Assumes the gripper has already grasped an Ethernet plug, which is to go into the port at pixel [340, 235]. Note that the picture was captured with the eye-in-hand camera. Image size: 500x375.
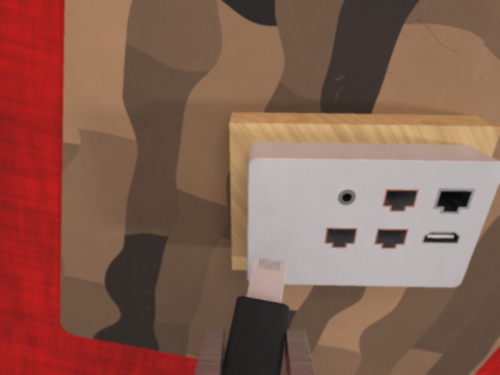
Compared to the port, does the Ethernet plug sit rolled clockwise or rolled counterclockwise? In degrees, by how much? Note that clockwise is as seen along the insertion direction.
Counterclockwise, 1°
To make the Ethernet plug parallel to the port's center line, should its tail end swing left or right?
Right
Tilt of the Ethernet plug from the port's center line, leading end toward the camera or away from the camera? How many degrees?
Toward, 29°
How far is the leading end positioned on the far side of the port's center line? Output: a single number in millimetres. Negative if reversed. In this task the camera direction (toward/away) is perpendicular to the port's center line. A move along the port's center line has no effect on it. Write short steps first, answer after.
Leading end at (270, 262), port at (340, 235)
Gap along the axis ≈ 22.3 mm
Pushed straight in, it lands at (268, 228)
Its miss has a component of 22.5 px toward the camera
Scale that way ≈ 1.94 px/mm
Offset = 22.5 / 1.94 = 11.6 mm
So: -11.6
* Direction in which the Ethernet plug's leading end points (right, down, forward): [0.20, -0.83, 0.52]
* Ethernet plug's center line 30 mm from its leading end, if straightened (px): (275, 330)
